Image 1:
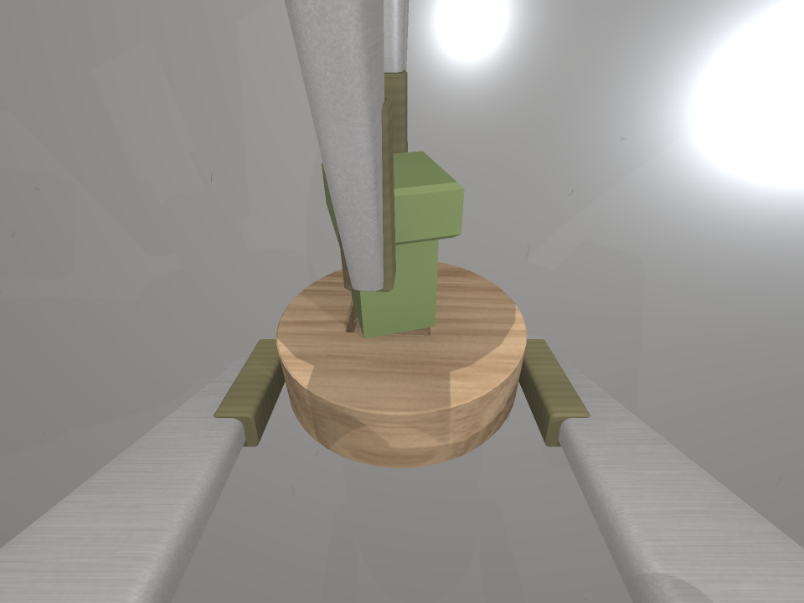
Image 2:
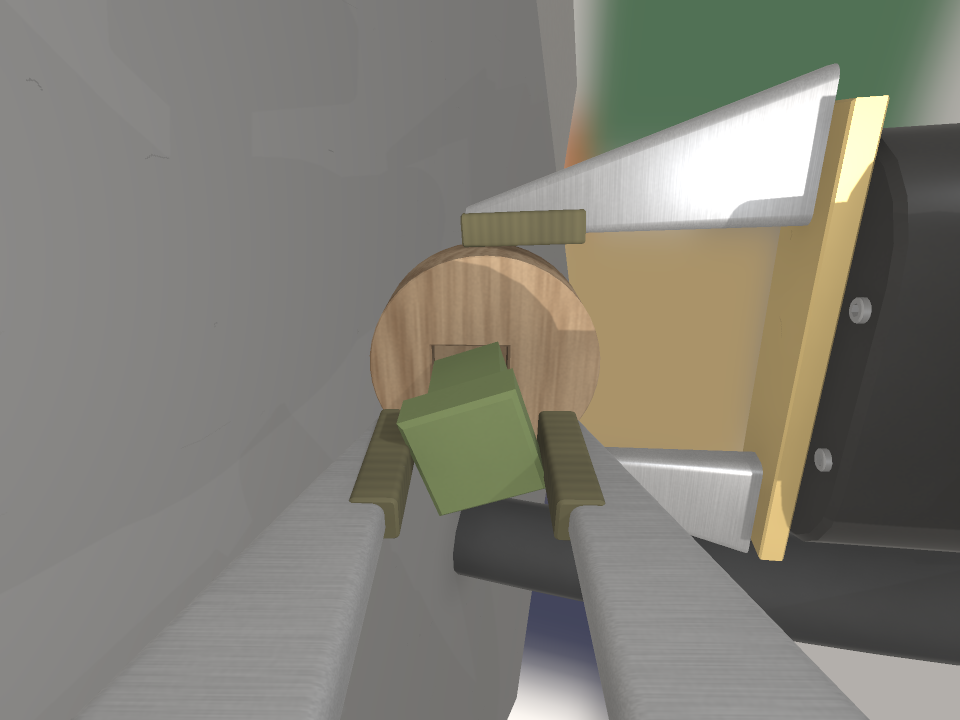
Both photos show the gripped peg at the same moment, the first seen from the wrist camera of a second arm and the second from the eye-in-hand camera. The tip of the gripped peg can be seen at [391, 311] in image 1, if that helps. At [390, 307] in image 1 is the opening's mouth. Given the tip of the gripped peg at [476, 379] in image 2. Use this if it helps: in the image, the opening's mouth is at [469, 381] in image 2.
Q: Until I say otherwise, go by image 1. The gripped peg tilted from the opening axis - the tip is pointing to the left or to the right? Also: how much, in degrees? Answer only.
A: 0 degrees

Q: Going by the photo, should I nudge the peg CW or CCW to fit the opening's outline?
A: Nudge it 19° CW.

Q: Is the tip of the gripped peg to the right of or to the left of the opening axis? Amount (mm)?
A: 0 mm

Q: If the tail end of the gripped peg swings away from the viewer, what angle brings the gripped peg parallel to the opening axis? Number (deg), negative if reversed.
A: 0

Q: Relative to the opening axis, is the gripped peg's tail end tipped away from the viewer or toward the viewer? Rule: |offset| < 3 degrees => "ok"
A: ok

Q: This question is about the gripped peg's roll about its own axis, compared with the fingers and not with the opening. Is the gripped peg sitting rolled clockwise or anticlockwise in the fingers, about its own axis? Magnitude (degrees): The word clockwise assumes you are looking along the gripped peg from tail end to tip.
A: 19 degrees anticlockwise

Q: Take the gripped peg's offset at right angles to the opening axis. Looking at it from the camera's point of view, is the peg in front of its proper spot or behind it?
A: front

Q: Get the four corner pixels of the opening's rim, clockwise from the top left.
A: [358, 285], [429, 288], [427, 333], [344, 330]

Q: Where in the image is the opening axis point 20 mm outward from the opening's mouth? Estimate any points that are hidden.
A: [387, 230]

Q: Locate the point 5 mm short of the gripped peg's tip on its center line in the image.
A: [390, 293]

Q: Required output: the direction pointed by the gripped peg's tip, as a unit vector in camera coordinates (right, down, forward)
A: [0.01, 0.82, 0.57]

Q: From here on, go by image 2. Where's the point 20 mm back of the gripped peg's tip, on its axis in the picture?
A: [475, 422]

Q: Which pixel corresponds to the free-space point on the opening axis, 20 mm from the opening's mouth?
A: [467, 424]

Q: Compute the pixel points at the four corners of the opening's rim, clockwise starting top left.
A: [431, 346], [508, 347], [505, 414], [433, 413]

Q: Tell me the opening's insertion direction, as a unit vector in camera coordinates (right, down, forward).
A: [0.00, -0.41, 0.91]

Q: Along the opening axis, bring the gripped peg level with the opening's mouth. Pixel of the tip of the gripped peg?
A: [476, 379]

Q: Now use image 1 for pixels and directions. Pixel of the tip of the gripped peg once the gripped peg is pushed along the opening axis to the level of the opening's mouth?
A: [391, 312]
